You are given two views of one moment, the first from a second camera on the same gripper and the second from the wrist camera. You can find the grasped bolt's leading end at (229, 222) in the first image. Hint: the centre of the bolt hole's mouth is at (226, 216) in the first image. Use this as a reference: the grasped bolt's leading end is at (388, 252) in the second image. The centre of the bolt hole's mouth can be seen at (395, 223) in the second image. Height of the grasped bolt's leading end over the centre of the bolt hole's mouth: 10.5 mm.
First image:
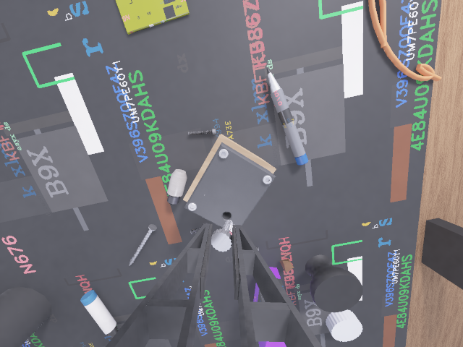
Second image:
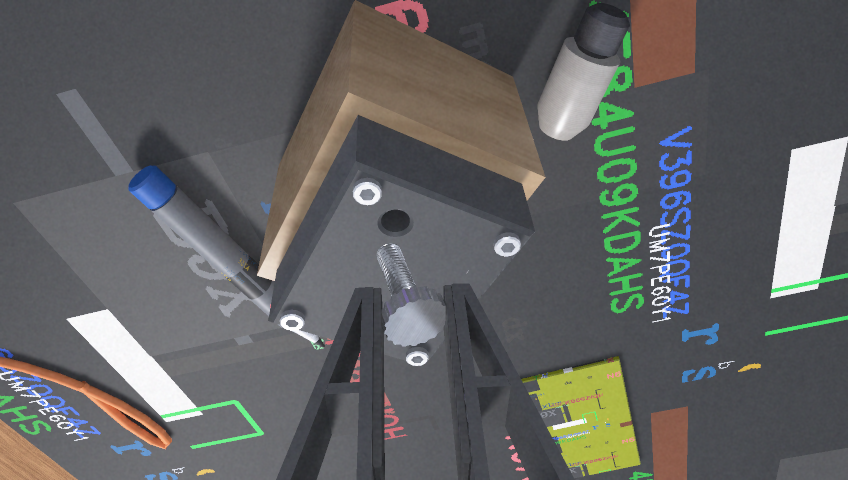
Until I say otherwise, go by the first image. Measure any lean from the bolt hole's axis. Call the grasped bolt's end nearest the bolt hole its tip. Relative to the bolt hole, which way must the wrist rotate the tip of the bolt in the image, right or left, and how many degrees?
Left, 14 degrees

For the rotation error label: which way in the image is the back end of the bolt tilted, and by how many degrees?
Left, 14°

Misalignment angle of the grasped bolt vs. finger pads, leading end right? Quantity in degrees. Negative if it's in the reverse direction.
14
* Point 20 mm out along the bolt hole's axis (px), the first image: (226, 230)
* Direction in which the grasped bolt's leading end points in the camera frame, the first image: [0.24, -0.24, 0.94]
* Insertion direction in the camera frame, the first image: [-0.01, -0.25, 0.97]
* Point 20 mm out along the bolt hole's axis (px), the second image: (397, 280)
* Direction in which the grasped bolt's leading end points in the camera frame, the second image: [-0.30, -0.63, 0.72]
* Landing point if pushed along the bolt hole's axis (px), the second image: (387, 223)
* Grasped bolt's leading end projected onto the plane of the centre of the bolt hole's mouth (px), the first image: (229, 216)

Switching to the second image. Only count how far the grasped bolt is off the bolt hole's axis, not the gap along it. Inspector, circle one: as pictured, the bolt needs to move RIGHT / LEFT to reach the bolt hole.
Right

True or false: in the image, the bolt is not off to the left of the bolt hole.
False
